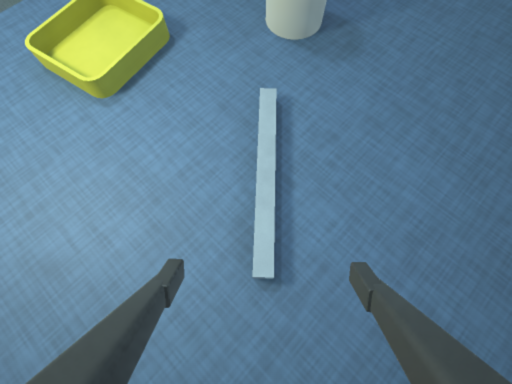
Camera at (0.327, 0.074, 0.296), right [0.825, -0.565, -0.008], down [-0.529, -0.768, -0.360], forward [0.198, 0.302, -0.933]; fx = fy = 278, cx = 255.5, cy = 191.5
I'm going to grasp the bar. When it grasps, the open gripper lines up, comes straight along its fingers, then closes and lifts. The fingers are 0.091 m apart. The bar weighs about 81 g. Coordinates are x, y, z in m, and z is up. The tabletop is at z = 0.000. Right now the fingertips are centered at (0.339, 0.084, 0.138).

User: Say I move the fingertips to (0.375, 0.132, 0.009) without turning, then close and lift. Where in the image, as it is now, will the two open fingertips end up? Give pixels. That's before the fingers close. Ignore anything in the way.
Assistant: (221, 223) and (307, 224)

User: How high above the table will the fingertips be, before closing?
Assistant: 0.009 m

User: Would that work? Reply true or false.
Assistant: true

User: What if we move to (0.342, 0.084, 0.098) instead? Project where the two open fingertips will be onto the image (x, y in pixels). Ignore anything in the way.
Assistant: (202, 272) and (334, 274)

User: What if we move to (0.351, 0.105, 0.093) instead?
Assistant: (199, 240) and (323, 242)

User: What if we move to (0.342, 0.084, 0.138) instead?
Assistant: (188, 265) and (352, 268)

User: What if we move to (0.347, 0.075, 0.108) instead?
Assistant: (213, 276) and (353, 279)
